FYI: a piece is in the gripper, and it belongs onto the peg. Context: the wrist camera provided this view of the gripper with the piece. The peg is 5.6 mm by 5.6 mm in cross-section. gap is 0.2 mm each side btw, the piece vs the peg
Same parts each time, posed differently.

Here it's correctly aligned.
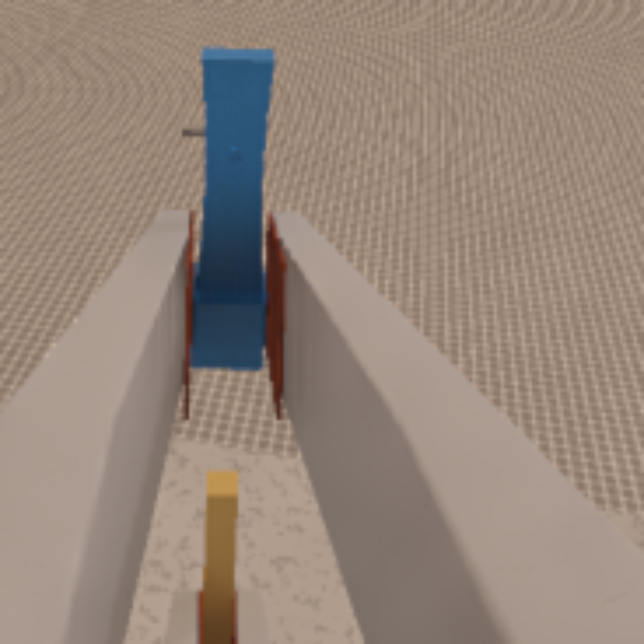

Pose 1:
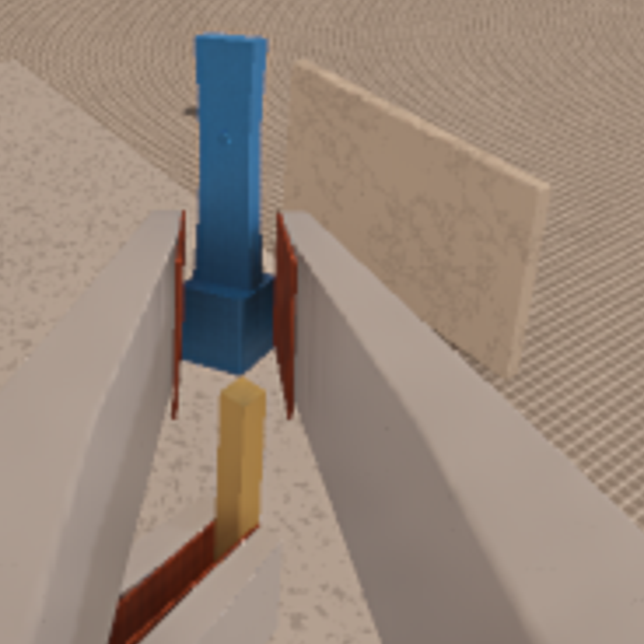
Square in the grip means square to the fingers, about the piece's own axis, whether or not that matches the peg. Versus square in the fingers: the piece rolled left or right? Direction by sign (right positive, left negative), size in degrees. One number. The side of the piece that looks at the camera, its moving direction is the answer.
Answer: -30

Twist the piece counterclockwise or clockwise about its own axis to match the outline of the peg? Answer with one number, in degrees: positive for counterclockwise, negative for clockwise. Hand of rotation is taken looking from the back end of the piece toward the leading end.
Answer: -13

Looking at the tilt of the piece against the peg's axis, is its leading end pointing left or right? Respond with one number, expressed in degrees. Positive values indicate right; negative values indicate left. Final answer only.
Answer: 2

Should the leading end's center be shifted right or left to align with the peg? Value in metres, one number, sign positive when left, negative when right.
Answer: -0.003

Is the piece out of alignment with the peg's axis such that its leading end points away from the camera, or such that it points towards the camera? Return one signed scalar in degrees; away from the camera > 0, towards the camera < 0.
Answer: -12

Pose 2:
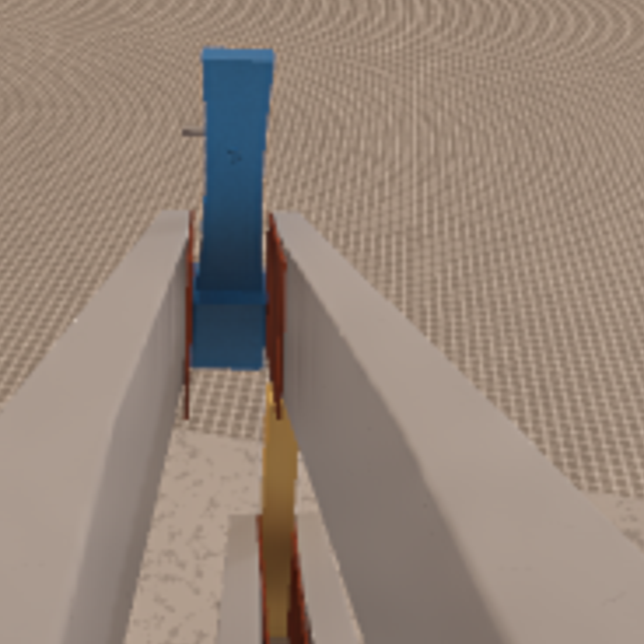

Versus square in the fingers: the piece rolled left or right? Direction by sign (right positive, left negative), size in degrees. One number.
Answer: 0

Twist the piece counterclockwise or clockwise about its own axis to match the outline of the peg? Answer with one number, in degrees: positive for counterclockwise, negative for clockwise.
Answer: 1

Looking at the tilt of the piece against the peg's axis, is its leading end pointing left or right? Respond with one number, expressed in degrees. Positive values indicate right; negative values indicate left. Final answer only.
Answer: 0

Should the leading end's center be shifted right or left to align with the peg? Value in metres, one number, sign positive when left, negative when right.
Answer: -0.010

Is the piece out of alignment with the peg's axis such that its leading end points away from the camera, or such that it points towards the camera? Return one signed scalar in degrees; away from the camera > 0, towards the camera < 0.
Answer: 2

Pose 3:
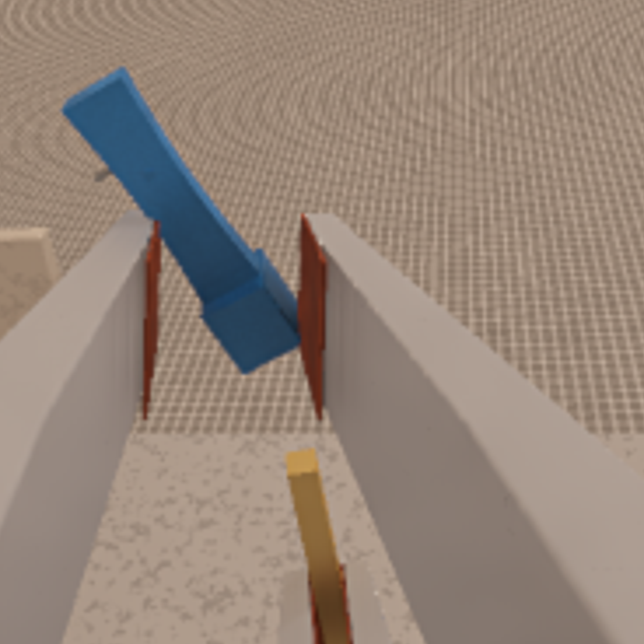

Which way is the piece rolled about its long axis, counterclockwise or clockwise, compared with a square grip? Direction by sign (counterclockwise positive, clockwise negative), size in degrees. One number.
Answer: -1

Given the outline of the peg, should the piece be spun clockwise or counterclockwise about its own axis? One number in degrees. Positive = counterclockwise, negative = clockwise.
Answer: -1

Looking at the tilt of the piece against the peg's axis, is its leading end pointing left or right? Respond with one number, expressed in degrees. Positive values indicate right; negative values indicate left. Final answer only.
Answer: 20

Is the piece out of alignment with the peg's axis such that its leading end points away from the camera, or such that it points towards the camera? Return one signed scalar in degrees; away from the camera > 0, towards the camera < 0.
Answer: -3

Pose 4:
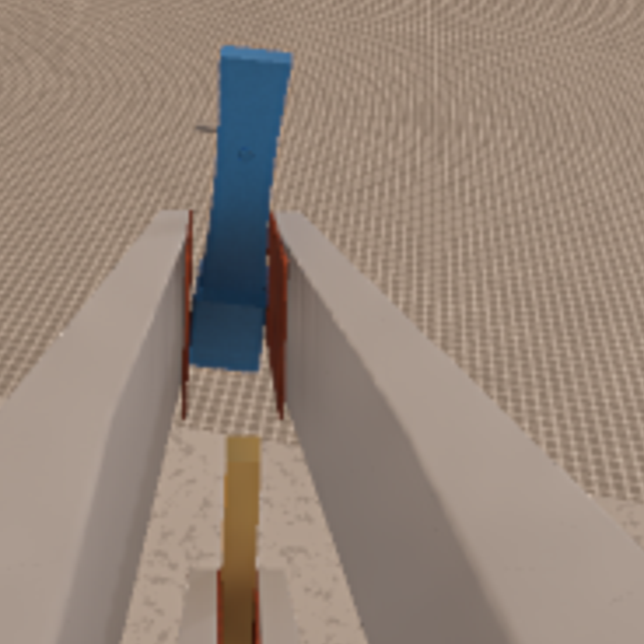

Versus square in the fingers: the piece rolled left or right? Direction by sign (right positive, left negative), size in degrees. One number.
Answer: -5

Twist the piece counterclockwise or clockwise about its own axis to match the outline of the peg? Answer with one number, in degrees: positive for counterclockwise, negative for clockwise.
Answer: 5

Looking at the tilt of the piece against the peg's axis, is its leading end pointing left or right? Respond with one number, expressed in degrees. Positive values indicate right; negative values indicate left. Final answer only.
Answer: -3

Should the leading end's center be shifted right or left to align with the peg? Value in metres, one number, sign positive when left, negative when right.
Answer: -0.004

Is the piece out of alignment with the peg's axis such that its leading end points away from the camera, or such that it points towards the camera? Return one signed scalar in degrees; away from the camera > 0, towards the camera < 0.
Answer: 0

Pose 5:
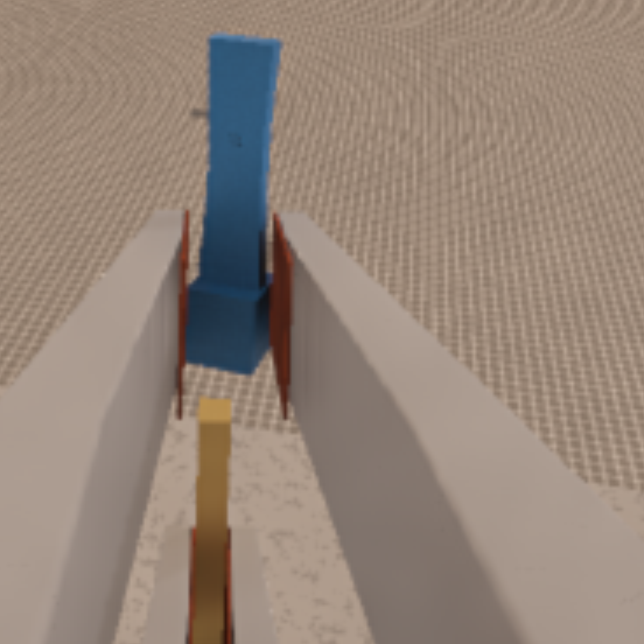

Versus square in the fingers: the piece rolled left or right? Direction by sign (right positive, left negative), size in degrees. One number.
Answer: -20

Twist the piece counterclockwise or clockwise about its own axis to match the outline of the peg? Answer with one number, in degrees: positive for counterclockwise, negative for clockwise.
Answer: 20

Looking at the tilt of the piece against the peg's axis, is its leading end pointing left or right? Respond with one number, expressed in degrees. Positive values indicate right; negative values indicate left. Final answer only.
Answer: -1

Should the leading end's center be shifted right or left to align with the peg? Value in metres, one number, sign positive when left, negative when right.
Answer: 0.002

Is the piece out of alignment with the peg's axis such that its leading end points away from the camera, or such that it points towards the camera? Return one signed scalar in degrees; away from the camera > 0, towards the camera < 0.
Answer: -11

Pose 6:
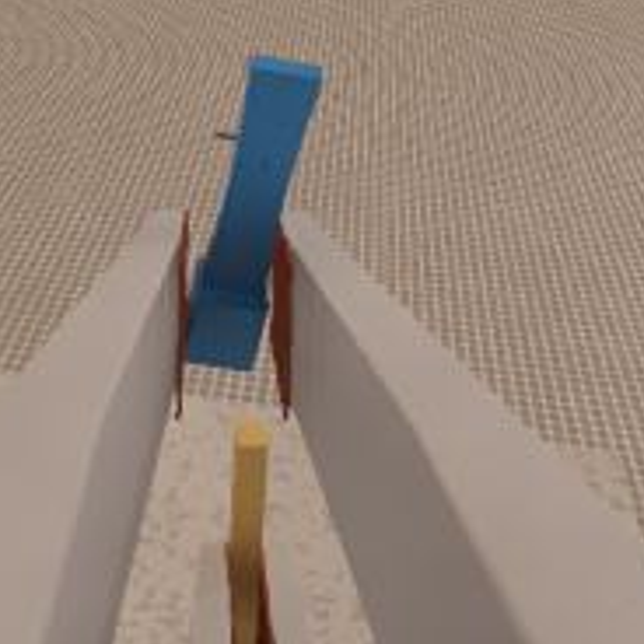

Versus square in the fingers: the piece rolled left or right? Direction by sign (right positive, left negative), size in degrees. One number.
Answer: 0

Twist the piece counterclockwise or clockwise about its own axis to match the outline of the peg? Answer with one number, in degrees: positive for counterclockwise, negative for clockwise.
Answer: 3

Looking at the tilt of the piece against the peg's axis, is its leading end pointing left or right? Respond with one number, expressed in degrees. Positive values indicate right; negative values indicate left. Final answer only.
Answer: -10

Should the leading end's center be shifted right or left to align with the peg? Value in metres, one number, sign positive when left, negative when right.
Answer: -0.007

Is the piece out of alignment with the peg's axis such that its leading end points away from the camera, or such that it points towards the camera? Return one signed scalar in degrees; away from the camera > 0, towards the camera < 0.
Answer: 1

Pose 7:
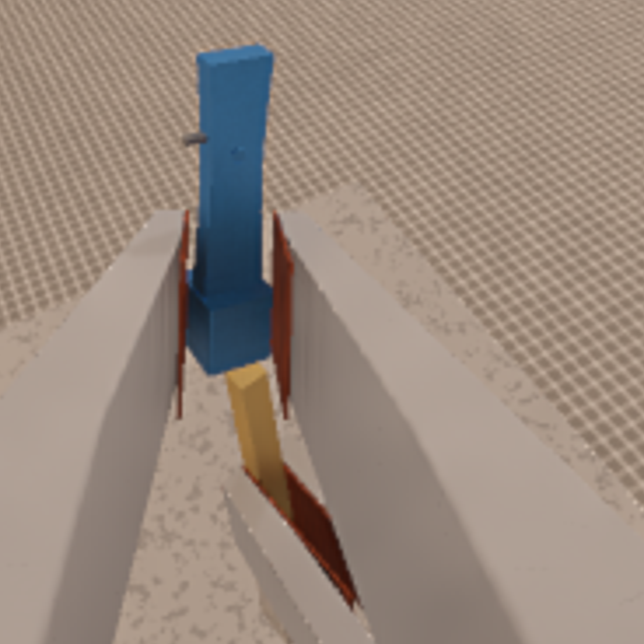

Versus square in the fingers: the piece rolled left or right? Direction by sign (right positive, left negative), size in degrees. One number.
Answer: 26

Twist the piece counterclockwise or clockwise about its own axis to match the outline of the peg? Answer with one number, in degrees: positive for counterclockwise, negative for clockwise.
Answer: 8

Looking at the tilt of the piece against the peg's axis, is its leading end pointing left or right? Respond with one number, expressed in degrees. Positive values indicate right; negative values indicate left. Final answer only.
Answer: -11

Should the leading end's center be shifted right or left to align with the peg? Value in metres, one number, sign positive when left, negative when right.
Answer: -0.003

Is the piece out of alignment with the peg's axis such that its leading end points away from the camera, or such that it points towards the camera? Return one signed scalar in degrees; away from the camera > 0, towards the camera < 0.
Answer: -12
